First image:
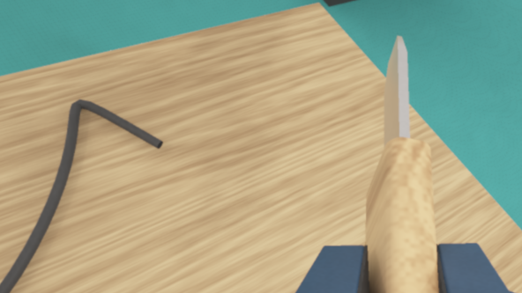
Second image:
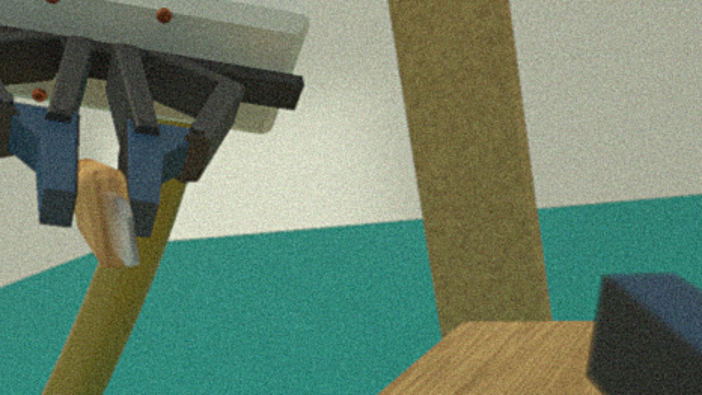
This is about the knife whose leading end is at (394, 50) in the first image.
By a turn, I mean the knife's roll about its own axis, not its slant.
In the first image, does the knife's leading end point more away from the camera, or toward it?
away
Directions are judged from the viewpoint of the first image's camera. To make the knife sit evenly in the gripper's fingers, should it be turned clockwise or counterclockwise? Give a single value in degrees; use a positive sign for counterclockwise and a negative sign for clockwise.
+16
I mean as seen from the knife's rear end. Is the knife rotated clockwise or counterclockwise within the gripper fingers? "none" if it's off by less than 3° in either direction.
clockwise
